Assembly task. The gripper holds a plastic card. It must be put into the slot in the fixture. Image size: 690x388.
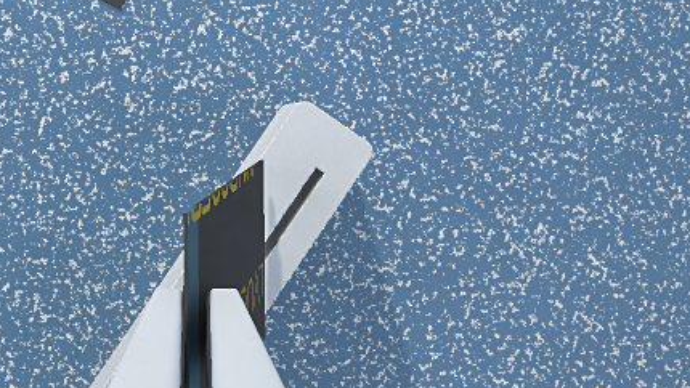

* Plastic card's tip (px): (263, 248)
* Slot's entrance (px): (268, 246)
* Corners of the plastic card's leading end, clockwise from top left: (261, 163), (264, 163), (265, 332), (262, 332)
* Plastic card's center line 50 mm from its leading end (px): (226, 295)
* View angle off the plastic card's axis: 16.9°
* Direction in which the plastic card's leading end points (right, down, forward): [0.26, -0.04, 0.97]
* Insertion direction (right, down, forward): [0.00, 0.04, 1.00]
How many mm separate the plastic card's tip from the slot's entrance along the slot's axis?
Can't tell exactly from nearly end-on: probably 0 to 20 mm. A side view would help.
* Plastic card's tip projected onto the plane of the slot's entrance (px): (262, 246)
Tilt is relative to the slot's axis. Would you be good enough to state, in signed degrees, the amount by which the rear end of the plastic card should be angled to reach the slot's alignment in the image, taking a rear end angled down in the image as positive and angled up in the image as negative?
-4.7°
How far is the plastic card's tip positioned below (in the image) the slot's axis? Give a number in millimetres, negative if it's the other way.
-0.1
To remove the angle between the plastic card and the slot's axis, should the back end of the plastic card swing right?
Yes
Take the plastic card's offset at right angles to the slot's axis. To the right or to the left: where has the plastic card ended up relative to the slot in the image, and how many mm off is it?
To the left, 2.0 mm
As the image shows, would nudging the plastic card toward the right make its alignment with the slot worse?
No
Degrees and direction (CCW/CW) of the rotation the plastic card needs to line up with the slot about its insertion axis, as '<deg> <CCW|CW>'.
34.5 CW
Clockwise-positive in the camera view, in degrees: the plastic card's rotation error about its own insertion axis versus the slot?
-34.5°
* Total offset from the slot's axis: 2.0 mm
